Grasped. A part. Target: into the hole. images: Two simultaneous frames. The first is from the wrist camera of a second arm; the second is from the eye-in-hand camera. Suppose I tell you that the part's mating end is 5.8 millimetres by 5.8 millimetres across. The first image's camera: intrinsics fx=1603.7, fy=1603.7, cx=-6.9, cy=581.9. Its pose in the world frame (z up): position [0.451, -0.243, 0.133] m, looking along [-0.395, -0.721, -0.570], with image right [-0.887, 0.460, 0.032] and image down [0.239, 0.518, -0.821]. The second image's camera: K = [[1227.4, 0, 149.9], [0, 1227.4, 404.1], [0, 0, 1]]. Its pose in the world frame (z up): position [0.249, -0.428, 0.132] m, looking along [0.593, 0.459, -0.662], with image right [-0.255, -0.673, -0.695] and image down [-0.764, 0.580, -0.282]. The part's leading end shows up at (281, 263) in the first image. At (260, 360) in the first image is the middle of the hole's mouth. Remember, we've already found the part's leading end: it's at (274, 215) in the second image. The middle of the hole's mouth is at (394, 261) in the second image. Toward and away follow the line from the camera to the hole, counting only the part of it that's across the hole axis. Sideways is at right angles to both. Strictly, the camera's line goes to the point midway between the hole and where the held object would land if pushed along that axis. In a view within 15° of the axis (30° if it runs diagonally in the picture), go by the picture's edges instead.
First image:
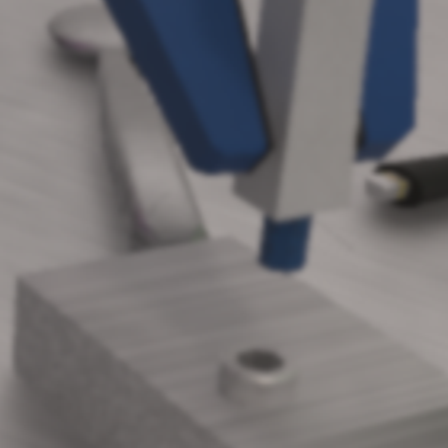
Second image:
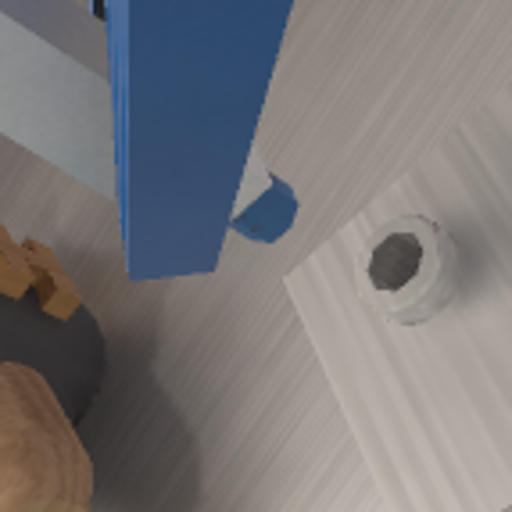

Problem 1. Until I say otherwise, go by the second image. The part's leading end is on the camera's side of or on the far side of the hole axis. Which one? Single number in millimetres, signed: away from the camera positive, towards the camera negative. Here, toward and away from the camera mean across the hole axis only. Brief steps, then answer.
The second image: tip at (274, 215), hole at (394, 261)
The first image: tip at (281, 263), hole at (260, 360)
Let g be the gap along the axis, d the offset away from the second image's camera, and s the offset downward in the second image
s ≈ 2.4 mm
In the second image it looks 11.9 mm out along the axis: 0.66 g + 0.75 d - 0.01 s = 11.9
In the first image it looks 12.3 mm out along the axis: 0.9 g - 0.39 d - 0.21 s = 12.3
Solving: g = 15.3 mm, d = 2.4 mm
Answer: +2.4
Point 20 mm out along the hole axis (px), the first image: (280, 218)
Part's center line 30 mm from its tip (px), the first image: (313, 21)
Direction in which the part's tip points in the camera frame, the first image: [-0.02, 0.82, 0.57]
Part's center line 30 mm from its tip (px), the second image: (35, 65)
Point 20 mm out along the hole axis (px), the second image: (270, 182)
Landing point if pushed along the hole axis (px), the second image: (367, 272)
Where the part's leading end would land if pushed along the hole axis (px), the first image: (266, 372)
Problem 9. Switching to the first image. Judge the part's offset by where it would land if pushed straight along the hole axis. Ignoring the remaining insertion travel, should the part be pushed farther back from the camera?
Yes.
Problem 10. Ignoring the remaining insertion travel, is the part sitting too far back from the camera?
No.
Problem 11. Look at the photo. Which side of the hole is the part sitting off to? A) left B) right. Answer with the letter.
B
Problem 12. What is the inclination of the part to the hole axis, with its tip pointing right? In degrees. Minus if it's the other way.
+1
